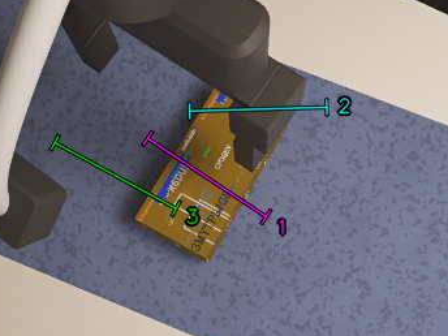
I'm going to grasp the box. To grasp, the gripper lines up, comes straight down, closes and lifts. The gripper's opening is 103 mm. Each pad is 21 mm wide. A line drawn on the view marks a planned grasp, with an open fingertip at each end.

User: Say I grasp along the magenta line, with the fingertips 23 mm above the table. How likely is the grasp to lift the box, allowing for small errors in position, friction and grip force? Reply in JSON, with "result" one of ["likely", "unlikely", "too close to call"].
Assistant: {"result": "likely"}
